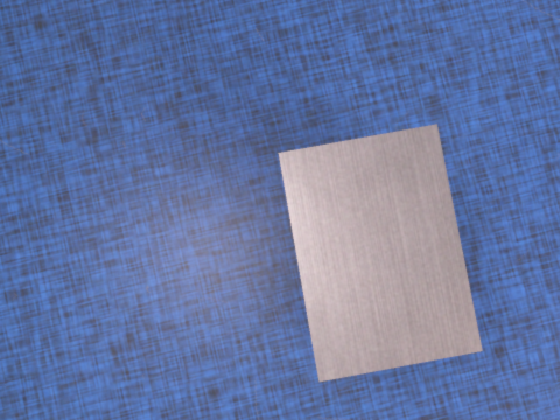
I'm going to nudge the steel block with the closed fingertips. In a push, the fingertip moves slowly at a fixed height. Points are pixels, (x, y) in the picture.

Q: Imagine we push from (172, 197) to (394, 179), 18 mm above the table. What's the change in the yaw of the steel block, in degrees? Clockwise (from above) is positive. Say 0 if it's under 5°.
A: 49
